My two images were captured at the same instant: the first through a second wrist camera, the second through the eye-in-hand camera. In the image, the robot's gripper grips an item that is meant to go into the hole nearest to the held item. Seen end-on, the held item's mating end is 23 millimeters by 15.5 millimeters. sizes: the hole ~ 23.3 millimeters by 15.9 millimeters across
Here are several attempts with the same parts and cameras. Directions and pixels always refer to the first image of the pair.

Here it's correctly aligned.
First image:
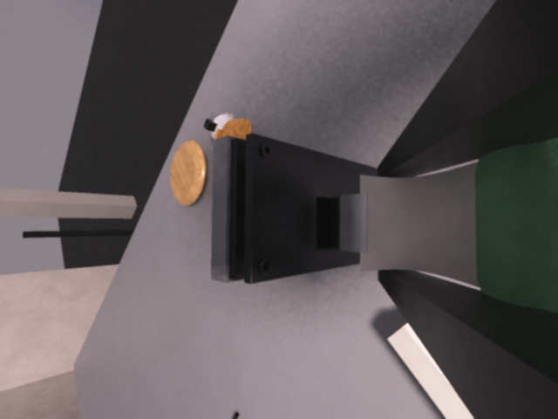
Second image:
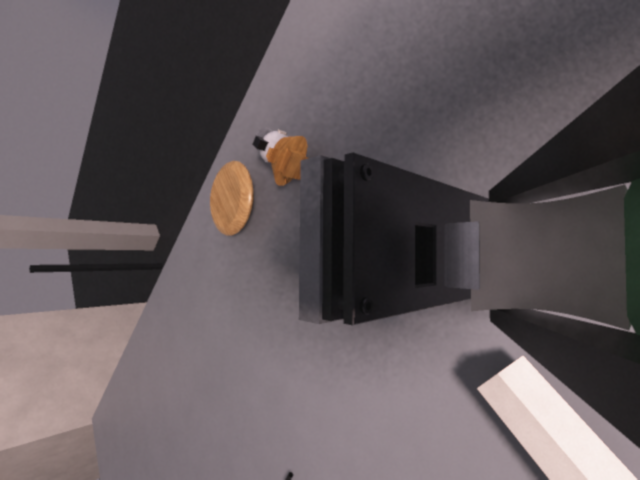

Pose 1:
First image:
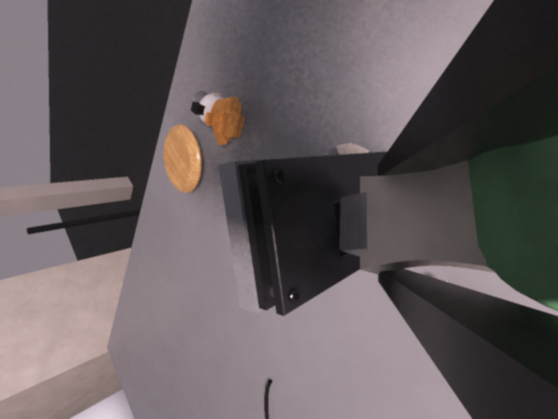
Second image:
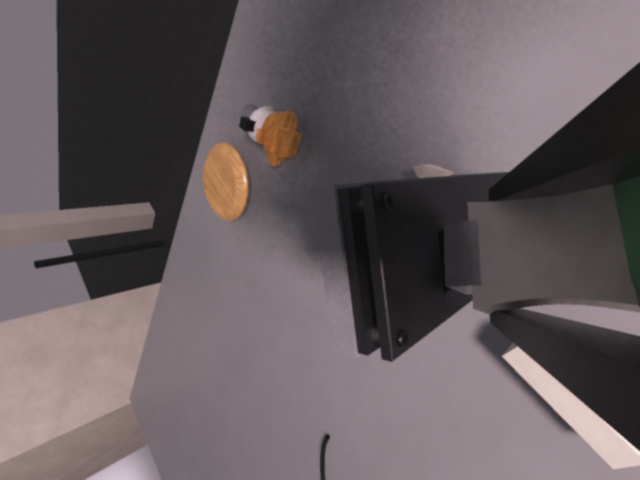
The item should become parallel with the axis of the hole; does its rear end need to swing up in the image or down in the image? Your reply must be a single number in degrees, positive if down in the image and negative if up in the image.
+8
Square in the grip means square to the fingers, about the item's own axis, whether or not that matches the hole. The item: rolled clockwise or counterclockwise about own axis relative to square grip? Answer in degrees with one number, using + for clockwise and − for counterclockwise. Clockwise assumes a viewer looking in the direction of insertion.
+14
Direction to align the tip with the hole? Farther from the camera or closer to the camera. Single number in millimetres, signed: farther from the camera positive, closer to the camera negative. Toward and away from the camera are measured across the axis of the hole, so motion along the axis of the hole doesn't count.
+2
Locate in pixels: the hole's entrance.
[348, 226]
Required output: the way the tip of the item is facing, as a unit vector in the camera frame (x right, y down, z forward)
[-0.71, 0.16, 0.69]

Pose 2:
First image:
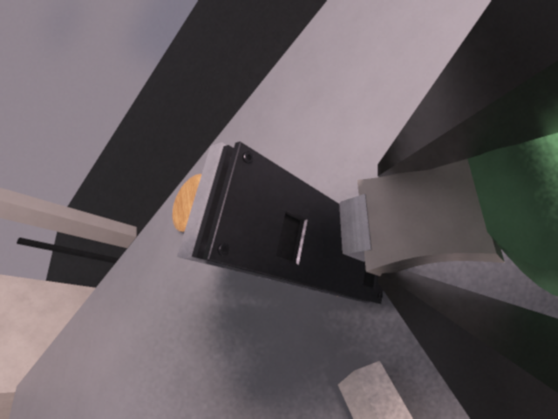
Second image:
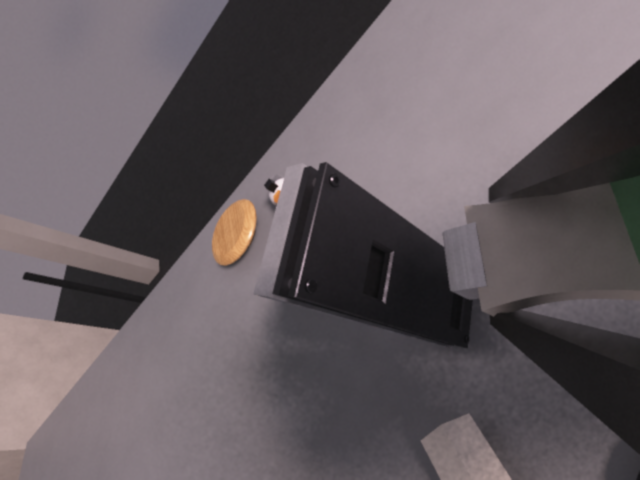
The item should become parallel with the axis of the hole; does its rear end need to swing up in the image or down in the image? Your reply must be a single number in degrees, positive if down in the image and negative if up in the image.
+14
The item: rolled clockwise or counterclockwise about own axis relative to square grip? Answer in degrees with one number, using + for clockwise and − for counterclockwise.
+16
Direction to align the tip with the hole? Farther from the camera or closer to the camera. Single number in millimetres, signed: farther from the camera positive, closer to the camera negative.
+3
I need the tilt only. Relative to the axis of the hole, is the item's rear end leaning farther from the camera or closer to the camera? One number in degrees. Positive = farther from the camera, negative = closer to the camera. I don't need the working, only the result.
+3
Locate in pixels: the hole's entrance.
[292, 237]
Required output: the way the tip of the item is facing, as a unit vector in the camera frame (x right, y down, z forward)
[-0.74, 0.25, 0.63]

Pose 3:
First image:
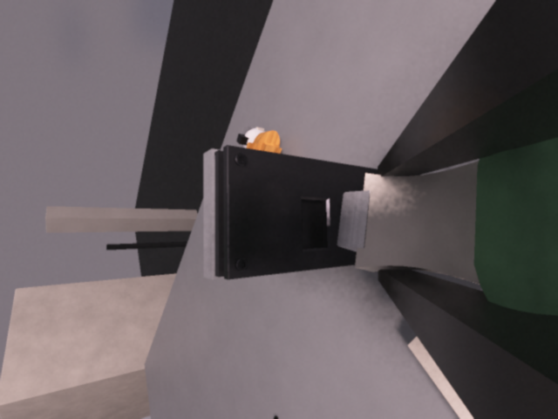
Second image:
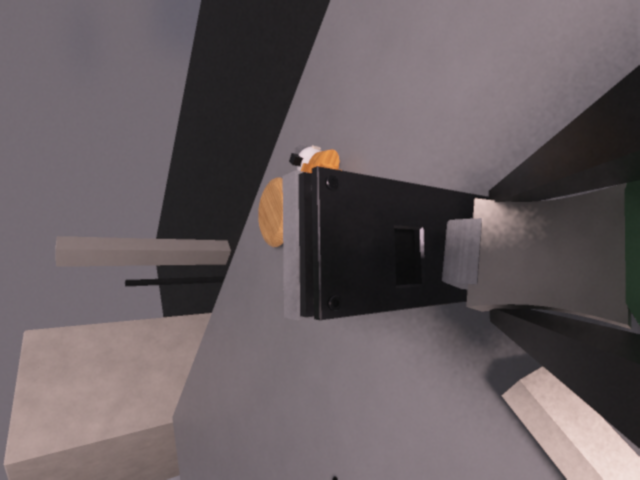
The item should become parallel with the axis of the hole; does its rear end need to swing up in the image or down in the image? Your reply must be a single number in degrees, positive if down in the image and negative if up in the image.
-3
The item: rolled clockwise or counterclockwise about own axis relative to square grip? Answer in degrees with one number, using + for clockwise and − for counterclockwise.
+13
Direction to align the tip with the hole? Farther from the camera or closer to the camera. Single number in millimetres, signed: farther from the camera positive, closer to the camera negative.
-3
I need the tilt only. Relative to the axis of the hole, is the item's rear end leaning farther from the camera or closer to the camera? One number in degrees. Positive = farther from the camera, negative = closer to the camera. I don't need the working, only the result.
+11
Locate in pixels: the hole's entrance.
[316, 223]
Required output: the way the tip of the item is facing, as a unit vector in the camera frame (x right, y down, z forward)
[-0.71, 0.02, 0.70]

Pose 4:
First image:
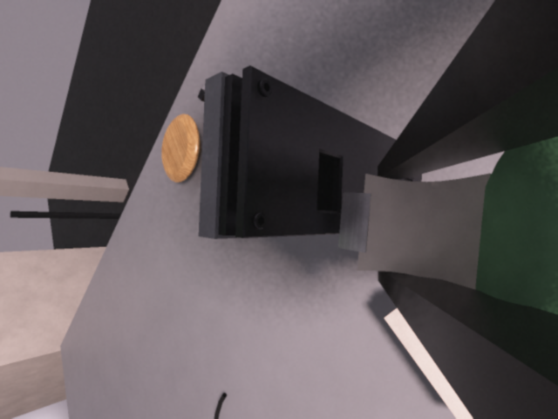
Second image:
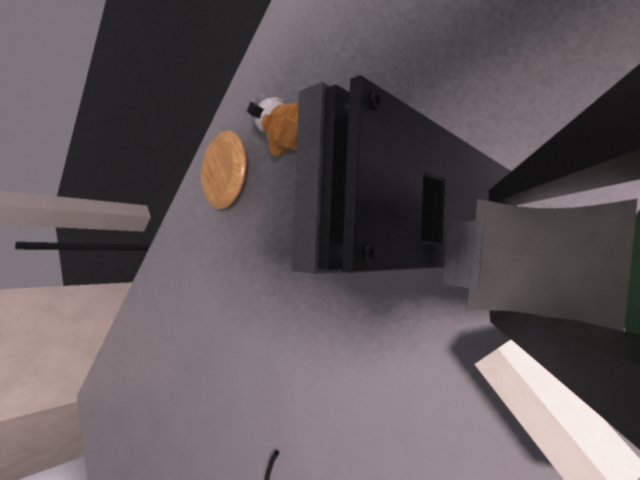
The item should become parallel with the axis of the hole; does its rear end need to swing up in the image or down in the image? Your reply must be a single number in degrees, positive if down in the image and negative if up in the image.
-3
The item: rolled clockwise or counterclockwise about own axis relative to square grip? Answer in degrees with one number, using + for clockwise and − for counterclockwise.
0
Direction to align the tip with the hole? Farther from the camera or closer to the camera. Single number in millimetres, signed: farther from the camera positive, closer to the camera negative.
-9
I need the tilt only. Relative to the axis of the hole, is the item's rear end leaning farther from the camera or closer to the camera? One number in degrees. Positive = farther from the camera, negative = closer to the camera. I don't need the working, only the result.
+1
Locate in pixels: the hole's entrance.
[330, 182]
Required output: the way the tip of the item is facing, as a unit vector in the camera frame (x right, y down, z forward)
[-0.74, -0.08, 0.67]

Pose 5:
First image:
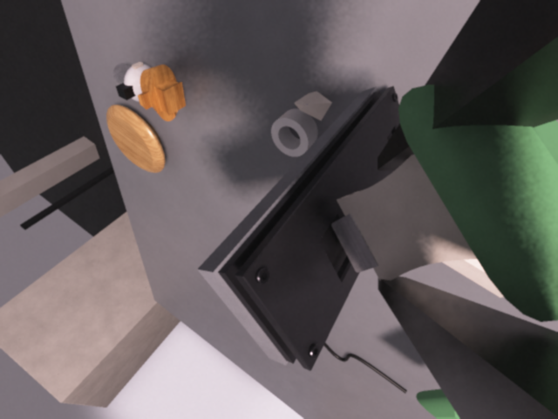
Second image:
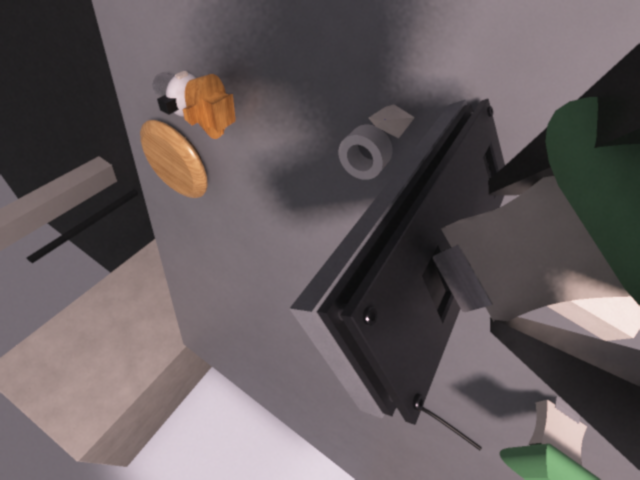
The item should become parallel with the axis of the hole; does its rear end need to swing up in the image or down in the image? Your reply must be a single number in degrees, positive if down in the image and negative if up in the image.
+19
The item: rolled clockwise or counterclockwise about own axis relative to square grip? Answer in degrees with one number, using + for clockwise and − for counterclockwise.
-18
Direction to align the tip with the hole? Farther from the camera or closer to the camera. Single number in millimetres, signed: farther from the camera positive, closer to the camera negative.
-3
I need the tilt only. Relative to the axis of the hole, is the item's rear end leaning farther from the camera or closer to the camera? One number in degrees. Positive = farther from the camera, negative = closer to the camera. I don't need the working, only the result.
-16
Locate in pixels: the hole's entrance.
[339, 248]
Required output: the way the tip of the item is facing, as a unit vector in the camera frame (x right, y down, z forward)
[-0.50, 0.39, 0.77]
